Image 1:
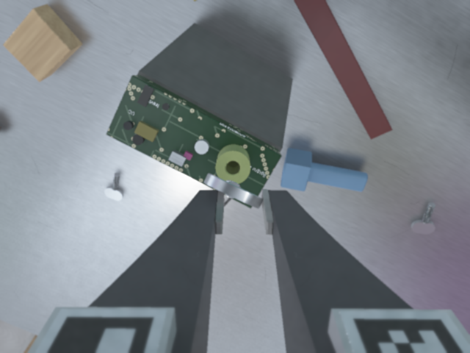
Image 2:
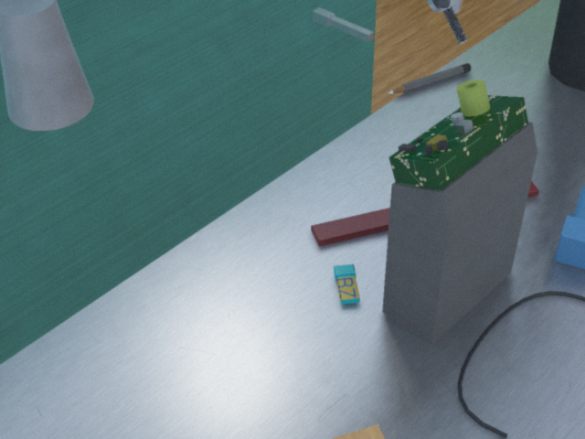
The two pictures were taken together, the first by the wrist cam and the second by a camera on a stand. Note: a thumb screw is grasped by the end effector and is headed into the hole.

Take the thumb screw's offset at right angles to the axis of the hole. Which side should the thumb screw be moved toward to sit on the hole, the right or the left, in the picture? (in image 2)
left
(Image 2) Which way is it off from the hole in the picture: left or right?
Right
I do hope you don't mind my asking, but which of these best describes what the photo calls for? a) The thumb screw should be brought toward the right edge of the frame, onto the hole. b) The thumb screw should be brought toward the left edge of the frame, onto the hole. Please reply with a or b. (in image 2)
b
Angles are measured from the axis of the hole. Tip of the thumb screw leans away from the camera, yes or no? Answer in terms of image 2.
No
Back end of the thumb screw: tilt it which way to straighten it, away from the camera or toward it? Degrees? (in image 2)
Toward the camera, 8.1°
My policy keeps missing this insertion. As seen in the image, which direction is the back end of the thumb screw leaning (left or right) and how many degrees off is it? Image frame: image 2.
Left, 13.9 degrees
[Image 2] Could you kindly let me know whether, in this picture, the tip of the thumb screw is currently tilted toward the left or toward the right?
The tip is tilted toward the right.
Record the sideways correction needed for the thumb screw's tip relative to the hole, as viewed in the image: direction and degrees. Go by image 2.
Left, 13.9°
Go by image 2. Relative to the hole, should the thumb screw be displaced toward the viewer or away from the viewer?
Away from the viewer
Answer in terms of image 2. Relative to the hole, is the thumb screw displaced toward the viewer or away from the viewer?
Toward the viewer
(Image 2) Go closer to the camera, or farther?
Farther.
